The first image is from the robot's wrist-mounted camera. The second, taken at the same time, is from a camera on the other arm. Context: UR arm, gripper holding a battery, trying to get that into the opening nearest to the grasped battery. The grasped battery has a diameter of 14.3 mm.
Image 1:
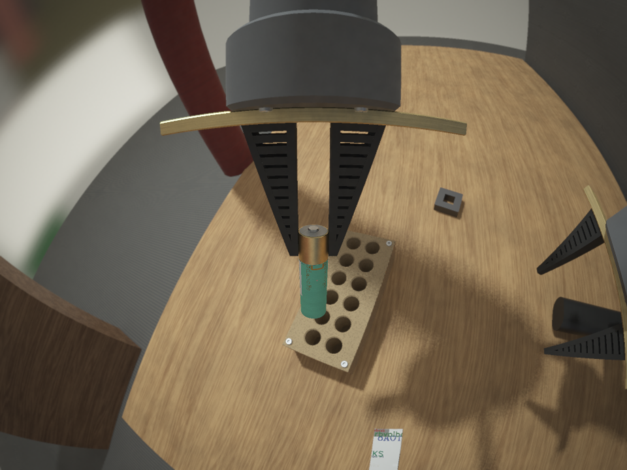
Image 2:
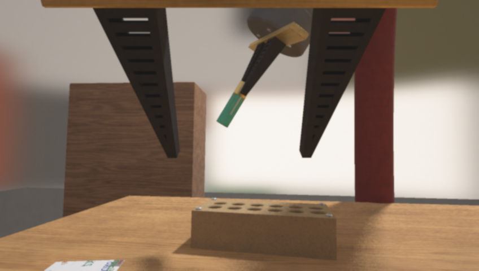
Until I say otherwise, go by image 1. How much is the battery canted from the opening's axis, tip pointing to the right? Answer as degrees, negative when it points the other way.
-13
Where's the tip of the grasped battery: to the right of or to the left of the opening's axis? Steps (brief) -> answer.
Tip at (313,310), opening at (333,345)
Gap along the axis ≈ 86.9 mm
Pushed straight in, it lands at (338,339)
Its miss has a component of 4.6 px to the right
Scale that way ≈ 1.13 px/mm
Offset = 4.6 / 1.13 = 4.1 mm
Answer: Right
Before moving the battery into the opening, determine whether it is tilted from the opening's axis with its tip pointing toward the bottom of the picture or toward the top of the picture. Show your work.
Tip at (313,310)
50 mm back along its center line: (313,230)
If it were straight, that would be at (282,271)
The difference has a component of 46.6 px toward the top of the picture
At about 1.98 px/mm, that's 46.6 / 1.98 = 23.5 mm
Its tail end leans asin(23.5 / 50) = 28° that way, so its tip points toward the bottom of the picture
Answer: Down
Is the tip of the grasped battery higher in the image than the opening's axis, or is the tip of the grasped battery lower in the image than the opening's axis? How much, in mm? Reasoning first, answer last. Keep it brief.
Tip at (313,310), opening at (333,345)
Gap along the axis ≈ 86.9 mm
Pushed straight in, it lands at (338,339)
Its miss has a component of 5.9 px toward the top of the picture
Scale that way ≈ 1.09 px/mm
Offset = 5.9 / 1.09 = 5.4 mm
Answer: Higher, 5.4 mm
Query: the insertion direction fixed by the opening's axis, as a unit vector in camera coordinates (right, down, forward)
[0.25, 0.56, 0.79]
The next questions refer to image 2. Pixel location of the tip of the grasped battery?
(221,124)
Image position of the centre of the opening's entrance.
(214,206)
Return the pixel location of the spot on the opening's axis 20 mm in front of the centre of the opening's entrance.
(214,187)
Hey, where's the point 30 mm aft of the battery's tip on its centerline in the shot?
(236,100)
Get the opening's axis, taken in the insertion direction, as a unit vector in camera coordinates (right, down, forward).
[-0.01, 1.00, -0.06]
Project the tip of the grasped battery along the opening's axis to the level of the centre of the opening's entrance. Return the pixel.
(220,207)
